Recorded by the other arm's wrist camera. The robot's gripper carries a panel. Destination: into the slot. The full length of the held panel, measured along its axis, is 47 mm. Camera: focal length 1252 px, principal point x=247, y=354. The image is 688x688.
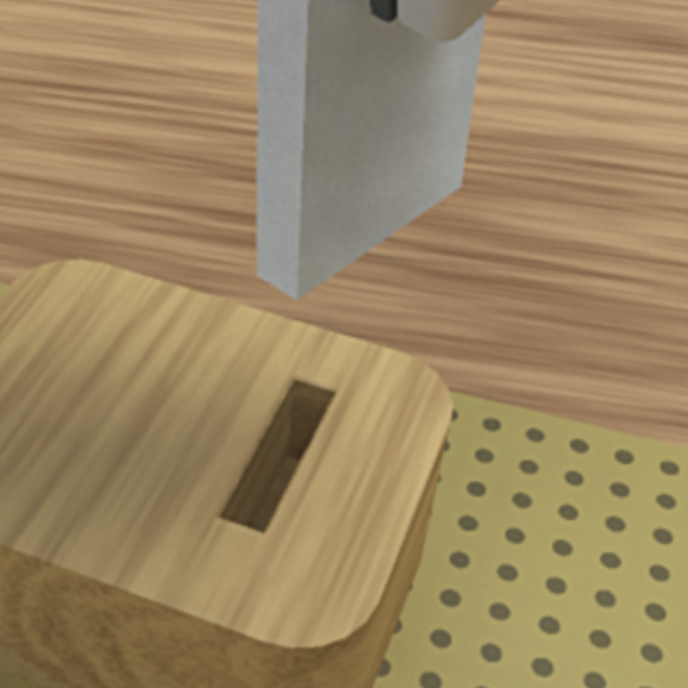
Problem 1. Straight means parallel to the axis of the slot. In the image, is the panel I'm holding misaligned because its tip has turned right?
Yes

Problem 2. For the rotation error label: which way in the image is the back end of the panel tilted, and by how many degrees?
Left, 2°

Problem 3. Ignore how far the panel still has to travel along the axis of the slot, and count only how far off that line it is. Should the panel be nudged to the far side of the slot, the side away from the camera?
Yes

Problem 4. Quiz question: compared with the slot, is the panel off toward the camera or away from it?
Toward it

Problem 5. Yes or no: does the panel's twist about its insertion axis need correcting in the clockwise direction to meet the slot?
No

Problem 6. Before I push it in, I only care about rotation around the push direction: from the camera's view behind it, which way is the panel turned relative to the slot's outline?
Clockwise

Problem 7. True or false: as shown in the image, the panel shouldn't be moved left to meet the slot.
False

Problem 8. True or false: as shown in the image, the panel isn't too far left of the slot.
True

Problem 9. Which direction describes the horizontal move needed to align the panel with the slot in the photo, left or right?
Left
